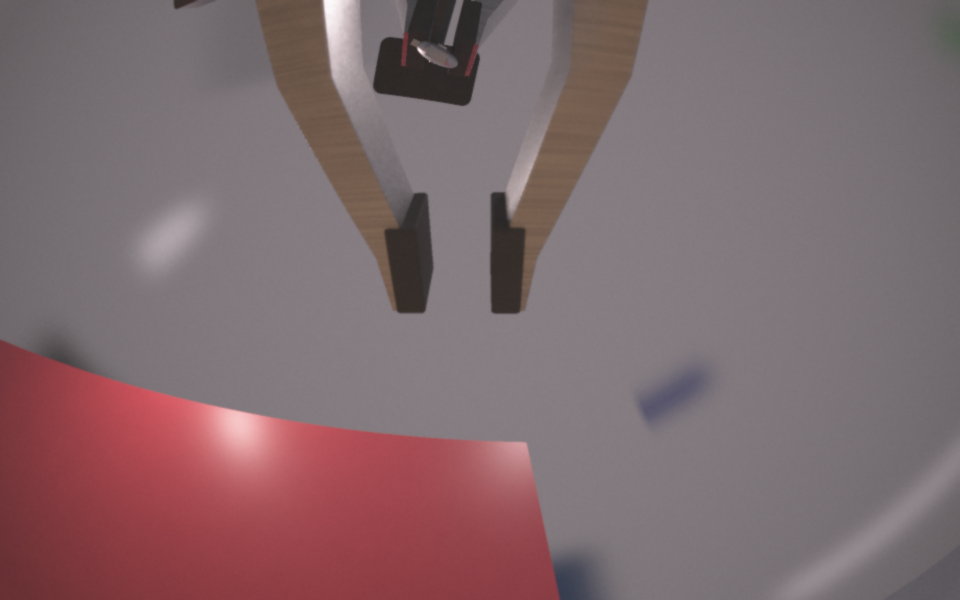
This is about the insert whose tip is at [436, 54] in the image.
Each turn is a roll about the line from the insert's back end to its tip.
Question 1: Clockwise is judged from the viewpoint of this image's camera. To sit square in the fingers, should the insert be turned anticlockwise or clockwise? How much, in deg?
19.6° anticlockwise
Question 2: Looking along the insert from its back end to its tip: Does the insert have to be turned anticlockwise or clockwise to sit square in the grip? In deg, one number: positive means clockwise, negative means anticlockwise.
19.6
